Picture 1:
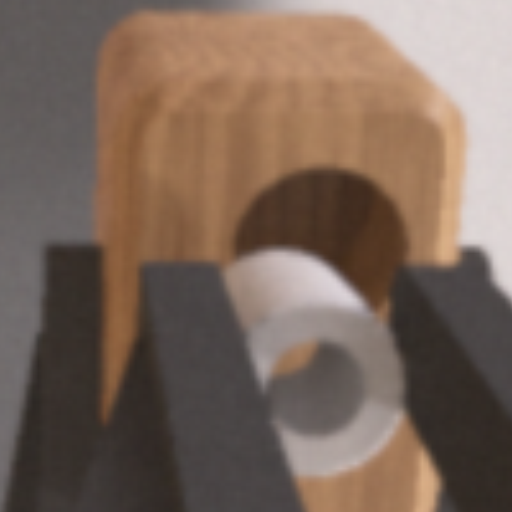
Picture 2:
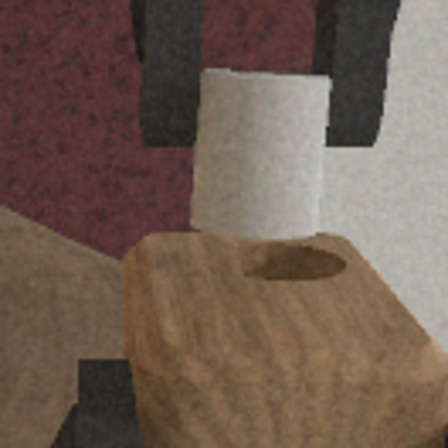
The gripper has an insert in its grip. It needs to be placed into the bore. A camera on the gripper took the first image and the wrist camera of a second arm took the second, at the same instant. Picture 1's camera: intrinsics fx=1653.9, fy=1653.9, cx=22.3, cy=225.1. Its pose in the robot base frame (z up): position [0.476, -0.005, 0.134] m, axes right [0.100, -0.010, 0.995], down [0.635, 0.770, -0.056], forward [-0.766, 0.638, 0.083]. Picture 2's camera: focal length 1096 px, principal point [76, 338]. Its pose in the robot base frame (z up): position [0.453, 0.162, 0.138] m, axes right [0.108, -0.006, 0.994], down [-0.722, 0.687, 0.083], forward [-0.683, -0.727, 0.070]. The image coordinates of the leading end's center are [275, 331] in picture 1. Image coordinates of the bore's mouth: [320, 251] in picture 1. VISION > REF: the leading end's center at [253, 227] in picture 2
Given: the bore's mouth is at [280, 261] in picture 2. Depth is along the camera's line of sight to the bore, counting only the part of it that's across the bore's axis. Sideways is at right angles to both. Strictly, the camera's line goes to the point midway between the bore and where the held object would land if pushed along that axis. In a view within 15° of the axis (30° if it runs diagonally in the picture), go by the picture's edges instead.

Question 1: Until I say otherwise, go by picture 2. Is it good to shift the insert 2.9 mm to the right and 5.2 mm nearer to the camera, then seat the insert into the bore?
Not yet. That move goes the wrong way. Tilt the insert's rear end 6° nearer to the camera, pivoting on its leading end. Move the insert 2.9 mm to the right and 5.2 mm further from the camera. Then slide it straight in.
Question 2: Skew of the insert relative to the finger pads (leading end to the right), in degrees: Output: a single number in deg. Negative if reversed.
-2
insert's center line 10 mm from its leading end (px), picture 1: [302, 370]
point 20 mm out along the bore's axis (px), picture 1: [372, 350]
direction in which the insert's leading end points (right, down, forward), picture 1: [-0.03, -0.20, 0.98]
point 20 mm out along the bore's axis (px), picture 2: [294, 58]
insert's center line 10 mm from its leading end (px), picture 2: [261, 121]
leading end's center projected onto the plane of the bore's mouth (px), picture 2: [250, 275]
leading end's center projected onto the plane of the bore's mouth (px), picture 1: [266, 309]
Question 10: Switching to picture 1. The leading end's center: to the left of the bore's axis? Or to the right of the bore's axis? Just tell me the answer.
left
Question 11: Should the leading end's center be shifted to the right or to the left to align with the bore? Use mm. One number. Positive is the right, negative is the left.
+5.4
